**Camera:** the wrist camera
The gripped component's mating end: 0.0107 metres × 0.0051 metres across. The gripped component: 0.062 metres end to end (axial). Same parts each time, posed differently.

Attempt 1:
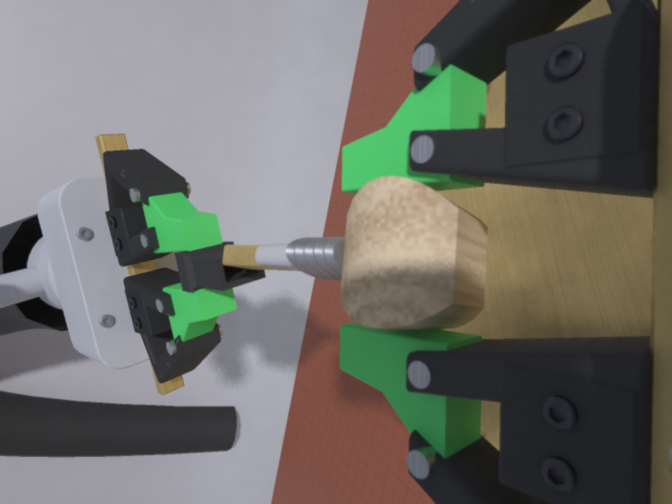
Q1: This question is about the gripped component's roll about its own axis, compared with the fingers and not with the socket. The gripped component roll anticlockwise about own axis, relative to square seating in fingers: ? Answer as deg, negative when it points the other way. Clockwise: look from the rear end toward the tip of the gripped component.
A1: -9
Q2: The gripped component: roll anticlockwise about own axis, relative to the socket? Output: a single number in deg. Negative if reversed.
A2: -21
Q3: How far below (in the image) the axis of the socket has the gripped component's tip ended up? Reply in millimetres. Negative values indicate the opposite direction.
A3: -3
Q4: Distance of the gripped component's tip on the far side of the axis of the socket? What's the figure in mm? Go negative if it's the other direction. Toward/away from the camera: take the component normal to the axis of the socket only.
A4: -6
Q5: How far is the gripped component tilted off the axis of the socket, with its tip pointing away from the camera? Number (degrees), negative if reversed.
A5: -10
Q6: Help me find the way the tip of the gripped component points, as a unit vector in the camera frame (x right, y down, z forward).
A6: [-0.81, 0.00, 0.58]

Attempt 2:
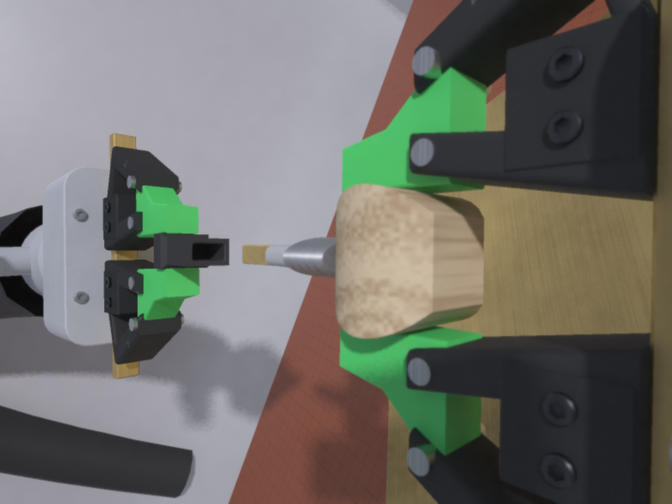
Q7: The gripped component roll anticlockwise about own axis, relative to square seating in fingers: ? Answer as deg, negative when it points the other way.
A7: 0
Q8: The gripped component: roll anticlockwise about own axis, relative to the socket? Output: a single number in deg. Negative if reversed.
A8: 0
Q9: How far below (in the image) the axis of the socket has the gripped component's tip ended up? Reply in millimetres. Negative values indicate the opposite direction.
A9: 0
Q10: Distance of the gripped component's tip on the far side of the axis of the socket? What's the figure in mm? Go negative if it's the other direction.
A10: 0
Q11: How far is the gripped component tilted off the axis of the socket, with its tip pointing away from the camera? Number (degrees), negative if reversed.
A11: 0
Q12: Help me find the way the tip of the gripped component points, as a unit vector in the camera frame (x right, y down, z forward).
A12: [-0.69, -0.02, 0.72]

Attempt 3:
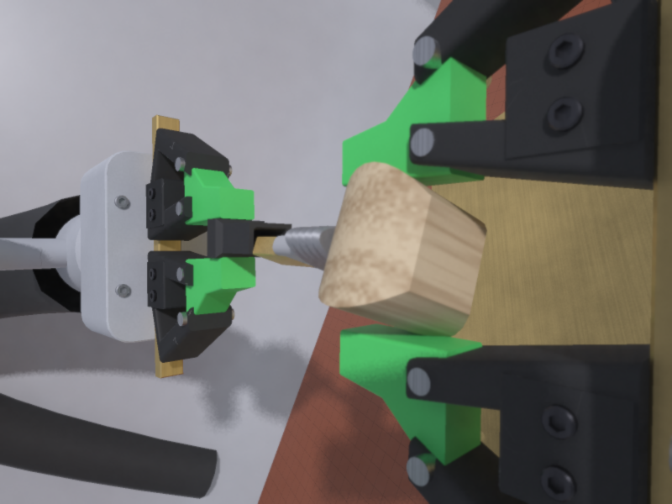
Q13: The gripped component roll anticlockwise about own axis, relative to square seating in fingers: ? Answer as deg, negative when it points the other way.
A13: -18
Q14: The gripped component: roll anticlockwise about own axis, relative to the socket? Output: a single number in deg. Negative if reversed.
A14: -18
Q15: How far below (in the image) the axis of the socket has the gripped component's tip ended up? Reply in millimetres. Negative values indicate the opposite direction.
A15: +4
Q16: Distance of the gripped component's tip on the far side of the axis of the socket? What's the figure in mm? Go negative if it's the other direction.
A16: -2
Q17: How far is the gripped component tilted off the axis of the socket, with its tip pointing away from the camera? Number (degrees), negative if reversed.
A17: +4
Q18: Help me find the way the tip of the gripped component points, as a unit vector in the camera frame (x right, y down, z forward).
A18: [-0.62, -0.02, 0.79]

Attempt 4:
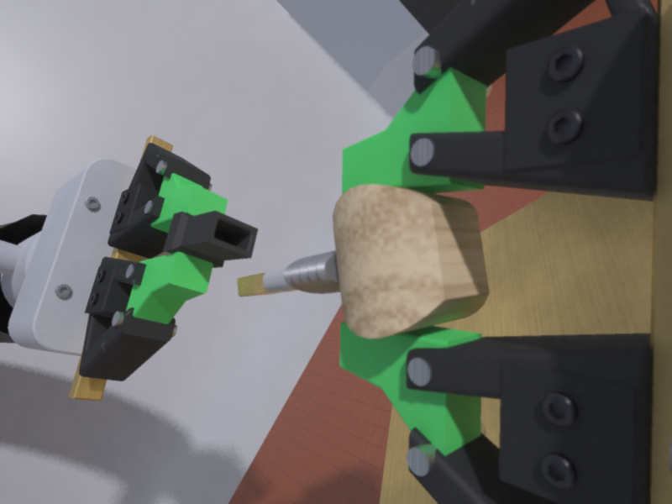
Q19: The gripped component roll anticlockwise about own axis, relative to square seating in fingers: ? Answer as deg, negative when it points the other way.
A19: 0
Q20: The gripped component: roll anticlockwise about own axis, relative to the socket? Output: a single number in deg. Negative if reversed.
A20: +19
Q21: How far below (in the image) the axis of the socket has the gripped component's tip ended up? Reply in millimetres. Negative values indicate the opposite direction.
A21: +15
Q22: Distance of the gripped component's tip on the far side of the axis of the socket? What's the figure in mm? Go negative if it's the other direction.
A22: +1
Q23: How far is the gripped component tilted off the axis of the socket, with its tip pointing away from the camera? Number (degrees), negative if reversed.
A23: -2
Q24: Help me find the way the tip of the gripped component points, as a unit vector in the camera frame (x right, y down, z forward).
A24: [-0.72, 0.16, 0.67]
